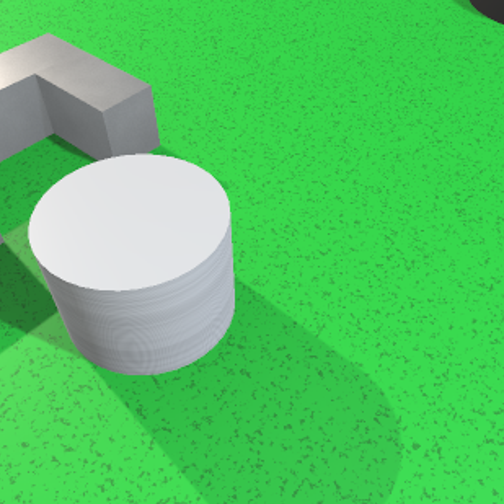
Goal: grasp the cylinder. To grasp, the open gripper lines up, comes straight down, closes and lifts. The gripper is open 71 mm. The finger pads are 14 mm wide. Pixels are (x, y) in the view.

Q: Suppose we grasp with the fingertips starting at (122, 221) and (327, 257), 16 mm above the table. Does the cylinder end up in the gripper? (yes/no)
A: no
